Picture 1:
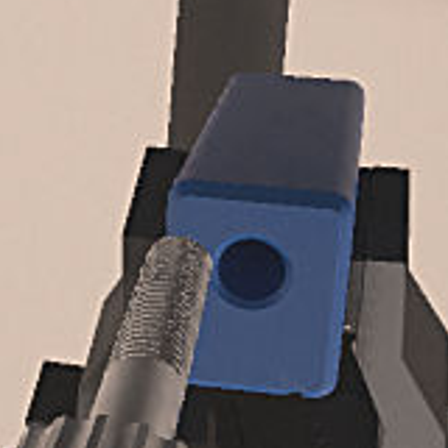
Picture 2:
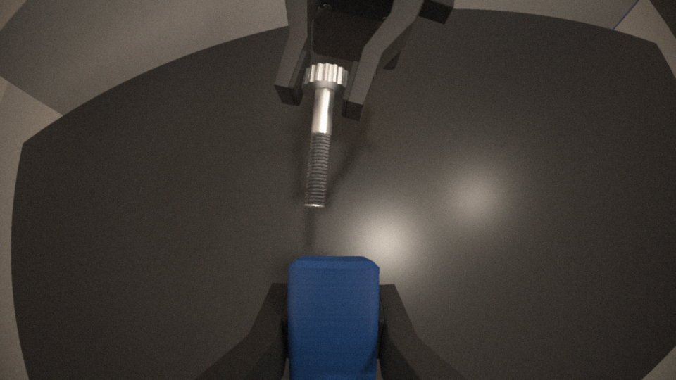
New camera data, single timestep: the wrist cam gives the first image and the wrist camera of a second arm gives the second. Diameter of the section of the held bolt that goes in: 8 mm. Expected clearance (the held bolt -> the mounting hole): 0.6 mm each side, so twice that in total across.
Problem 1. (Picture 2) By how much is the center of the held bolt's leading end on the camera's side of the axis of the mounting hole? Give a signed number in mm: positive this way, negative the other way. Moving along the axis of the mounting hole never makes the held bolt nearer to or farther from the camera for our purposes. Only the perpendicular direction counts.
-9

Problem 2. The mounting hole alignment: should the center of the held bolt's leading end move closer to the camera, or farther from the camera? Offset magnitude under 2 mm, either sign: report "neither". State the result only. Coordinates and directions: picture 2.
Closer

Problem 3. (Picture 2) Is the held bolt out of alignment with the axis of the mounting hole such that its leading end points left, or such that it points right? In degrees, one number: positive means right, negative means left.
-3.5

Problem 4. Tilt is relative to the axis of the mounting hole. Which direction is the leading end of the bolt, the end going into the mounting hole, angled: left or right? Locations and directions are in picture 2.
left

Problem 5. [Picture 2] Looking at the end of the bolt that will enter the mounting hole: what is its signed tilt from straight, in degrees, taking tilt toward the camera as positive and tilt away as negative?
-1.8°

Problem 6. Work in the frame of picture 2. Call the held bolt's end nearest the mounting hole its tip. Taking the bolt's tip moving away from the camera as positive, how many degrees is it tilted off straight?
1.8°
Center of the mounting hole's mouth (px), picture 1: (250, 272)
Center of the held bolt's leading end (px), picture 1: (178, 264)
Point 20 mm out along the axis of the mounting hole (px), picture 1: (228, 343)
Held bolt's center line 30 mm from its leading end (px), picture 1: (138, 404)
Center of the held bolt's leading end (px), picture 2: (314, 207)
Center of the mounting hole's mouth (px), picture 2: (332, 257)
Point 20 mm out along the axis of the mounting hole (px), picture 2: (333, 197)
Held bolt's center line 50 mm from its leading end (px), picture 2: (326, 83)
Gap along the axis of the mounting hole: 18 mm
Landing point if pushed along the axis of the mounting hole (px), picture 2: (313, 255)
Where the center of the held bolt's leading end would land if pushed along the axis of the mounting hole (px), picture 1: (203, 210)

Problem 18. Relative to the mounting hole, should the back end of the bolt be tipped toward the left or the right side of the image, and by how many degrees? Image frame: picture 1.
Toward the left side, 3.9 degrees

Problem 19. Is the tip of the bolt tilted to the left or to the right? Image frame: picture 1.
The tip is tilted to the left.

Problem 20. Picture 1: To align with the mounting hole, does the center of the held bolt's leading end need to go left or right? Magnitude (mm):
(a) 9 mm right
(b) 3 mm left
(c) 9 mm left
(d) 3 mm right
a
